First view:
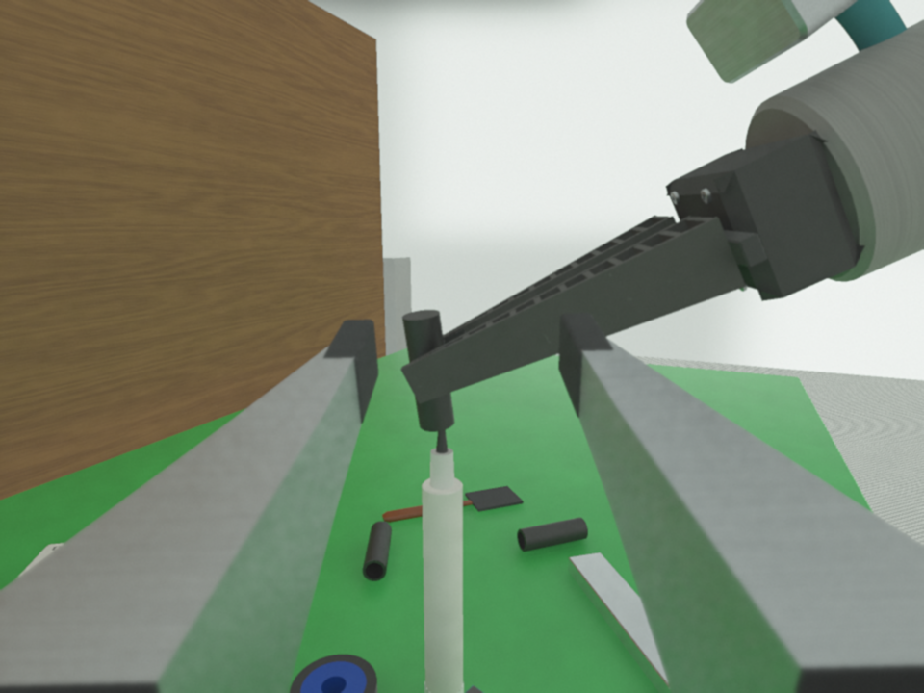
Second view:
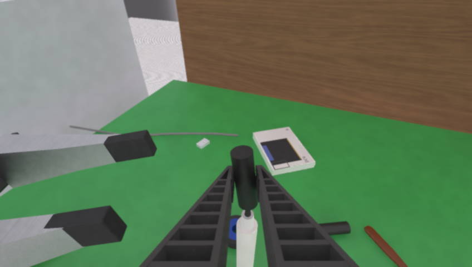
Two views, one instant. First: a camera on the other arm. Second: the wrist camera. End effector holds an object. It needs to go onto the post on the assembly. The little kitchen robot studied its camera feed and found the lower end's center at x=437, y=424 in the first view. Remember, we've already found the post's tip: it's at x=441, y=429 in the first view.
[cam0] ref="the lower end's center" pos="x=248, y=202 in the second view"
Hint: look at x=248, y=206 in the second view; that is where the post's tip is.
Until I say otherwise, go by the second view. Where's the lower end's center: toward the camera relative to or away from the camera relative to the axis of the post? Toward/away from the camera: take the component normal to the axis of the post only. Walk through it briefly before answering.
The second view: lower end at x=248, y=202, post at x=248, y=206
The first view: lower end at x=437, y=424, post at x=441, y=429
Let g be the gap along the axis, d the offset away from the second view's camera, and s the offset to the right in the second view
s ≈ -0.2 mm
In the second view it looks 2.8 mm out along the axis: 0.57 g + 0.82 d = 2.8
In the first view it looks 2.1 mm out along the axis: 0.94 g + 0.06 d + 0.34 s = 2.1
Solving: g = 2.2 mm, d = 1.9 mm
Answer: away
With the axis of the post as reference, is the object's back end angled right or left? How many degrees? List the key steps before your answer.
Lower end at x=248, y=202
30 mm back along its center line: x=244, y=173
If it were straight, that would be at x=249, y=176
The difference has a component of 5.5 px left
At about 1.44 px/mm, that's 5.5 / 1.44 = 3.8 mm
Its back end leans asin(3.8 / 30) = 7° that way, so its lower end points right
Answer: 7° left
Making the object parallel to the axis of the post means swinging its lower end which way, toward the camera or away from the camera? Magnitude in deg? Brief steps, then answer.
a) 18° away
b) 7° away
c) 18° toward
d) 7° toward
If it were straight, the object would be seen about 35° from end-on
It's seen about 42° from end-on
Its back end leans 42 - 35 = 7° away from the camera, so its lower end points toward the camera
Answer: b
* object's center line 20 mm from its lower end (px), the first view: x=430, y=380
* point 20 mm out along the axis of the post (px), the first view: x=441, y=383
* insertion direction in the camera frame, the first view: [0.00, 0.98, 0.20]
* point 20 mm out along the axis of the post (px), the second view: x=249, y=189
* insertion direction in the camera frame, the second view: [0.00, 0.79, 0.61]
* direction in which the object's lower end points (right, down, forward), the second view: [0.12, 0.85, 0.51]
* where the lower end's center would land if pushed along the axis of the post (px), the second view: x=248, y=204
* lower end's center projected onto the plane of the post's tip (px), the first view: x=437, y=429
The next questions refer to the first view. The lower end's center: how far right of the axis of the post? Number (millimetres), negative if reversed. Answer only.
-1.9
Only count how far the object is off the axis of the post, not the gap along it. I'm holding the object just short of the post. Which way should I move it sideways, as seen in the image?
Right.
